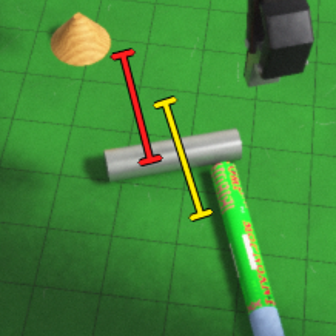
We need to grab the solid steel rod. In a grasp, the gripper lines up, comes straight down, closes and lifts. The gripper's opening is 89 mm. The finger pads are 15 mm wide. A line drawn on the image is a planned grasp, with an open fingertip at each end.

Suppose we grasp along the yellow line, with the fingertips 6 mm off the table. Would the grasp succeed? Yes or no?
Yes
